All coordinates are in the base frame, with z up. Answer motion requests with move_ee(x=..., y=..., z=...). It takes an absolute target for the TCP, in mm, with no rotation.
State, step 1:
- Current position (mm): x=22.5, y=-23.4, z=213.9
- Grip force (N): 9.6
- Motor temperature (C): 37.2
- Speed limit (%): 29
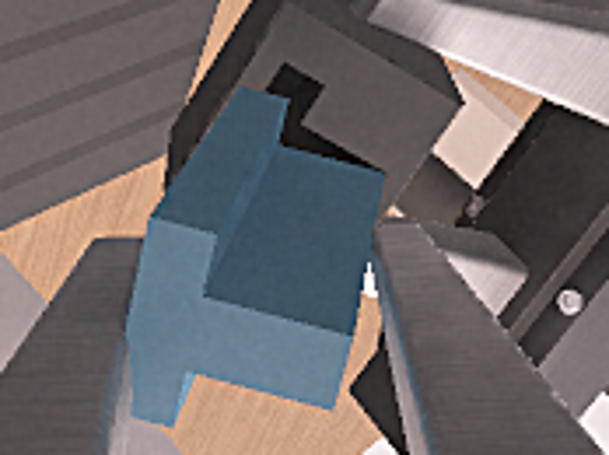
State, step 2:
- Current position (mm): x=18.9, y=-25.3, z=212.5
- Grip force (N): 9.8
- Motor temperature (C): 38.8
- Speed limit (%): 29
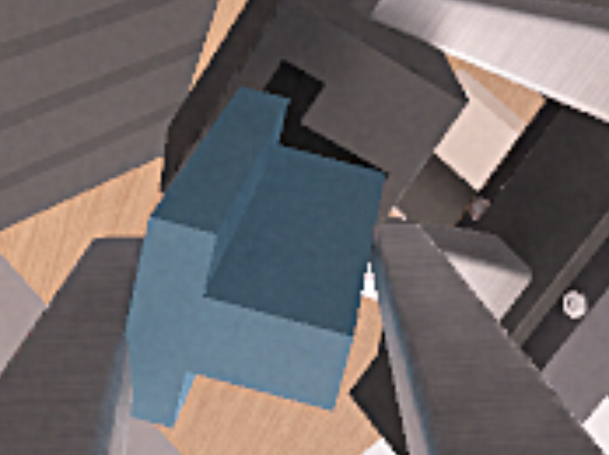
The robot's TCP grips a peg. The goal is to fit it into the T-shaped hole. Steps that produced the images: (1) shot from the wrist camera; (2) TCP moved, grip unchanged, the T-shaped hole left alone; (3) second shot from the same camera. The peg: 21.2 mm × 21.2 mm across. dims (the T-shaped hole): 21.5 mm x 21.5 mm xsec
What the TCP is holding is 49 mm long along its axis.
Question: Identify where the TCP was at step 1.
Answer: x=22.5, y=-23.4, z=213.9
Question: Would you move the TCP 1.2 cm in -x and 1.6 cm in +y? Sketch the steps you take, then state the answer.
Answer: Now at x=18.9, y=-25.3, z=212.5
Move by x=-12.0, y=16.0, z=0.0
x: 18.9 - 12.0 = 6.9
y: -25.3 + 16.0 = -9.3
z: 212.5 + 0.0 = 212.5
Answer: move_ee(x=6.9, y=-9.3, z=212.5)
